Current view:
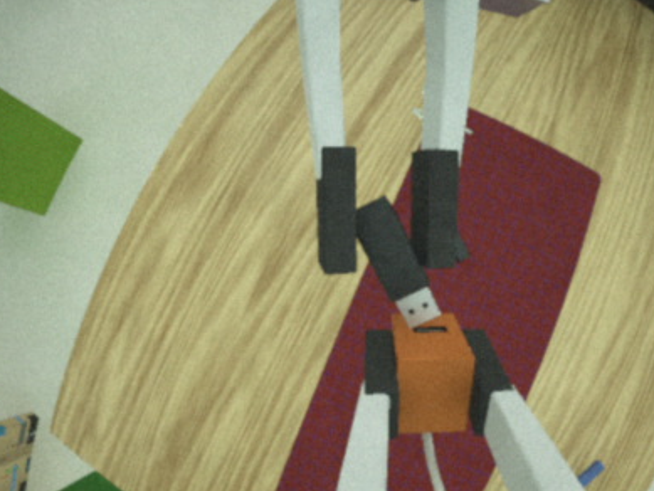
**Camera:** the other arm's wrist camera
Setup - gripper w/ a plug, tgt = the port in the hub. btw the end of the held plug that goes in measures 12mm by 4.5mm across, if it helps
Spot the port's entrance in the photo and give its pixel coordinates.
(430, 329)

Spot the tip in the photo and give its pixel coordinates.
(424, 320)

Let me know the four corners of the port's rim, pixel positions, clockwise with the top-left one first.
(412, 326), (446, 326), (448, 332), (413, 332)

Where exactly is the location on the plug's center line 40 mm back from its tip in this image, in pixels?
(373, 218)

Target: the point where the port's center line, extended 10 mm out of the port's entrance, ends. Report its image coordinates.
(431, 303)

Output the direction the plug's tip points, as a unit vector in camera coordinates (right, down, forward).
[0.45, 0.84, 0.31]

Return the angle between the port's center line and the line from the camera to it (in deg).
66°

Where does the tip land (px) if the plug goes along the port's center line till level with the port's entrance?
(424, 330)

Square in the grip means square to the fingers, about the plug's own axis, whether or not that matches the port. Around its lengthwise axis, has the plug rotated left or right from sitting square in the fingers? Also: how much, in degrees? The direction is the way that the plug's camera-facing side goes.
Left, 17°

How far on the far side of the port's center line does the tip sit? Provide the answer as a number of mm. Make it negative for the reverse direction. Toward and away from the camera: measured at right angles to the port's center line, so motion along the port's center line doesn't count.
-1.3

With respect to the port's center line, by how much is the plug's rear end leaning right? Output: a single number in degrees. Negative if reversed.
-27

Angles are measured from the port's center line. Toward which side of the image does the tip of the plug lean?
Right

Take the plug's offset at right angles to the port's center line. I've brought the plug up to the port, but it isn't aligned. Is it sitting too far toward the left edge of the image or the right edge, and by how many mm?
The left edge, 2.1 mm
